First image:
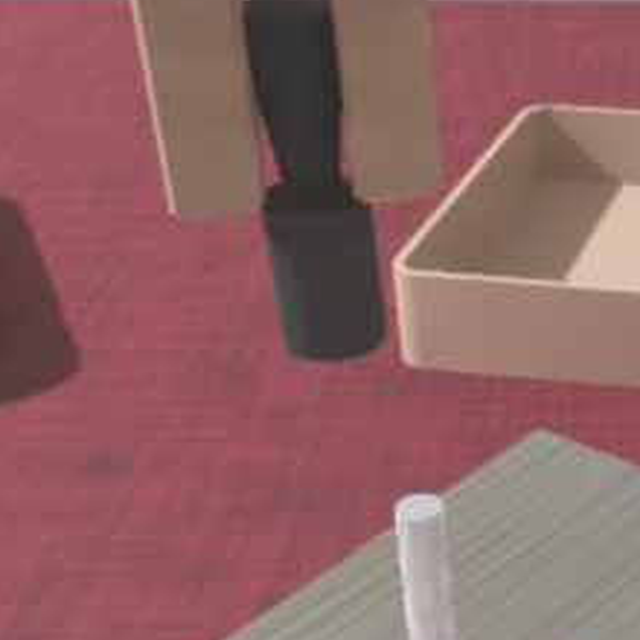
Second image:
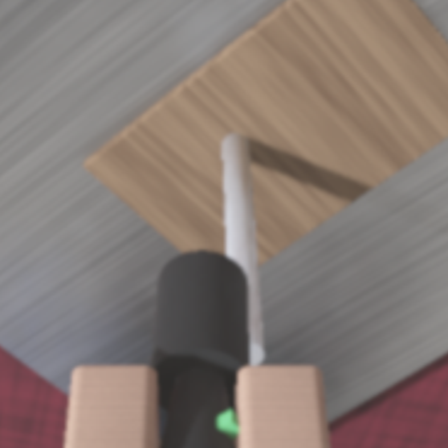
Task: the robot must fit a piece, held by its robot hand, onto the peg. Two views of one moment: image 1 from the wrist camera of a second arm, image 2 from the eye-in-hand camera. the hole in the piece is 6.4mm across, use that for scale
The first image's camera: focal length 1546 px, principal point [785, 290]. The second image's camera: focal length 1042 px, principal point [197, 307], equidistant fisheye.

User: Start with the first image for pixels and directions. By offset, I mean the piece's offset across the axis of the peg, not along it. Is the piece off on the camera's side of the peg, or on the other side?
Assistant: the other side
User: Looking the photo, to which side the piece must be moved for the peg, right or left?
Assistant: Right
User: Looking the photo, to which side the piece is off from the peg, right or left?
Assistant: Left
